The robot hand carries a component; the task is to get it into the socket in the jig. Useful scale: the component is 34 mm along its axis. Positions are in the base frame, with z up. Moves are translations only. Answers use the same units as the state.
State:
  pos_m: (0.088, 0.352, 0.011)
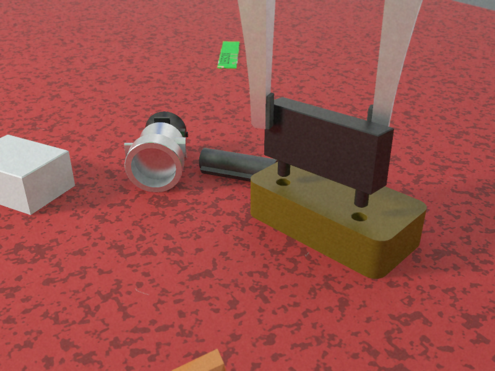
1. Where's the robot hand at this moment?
(0.088, 0.352, 0.011)
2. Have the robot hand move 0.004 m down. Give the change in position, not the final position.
(0.000, 0.000, -0.004)
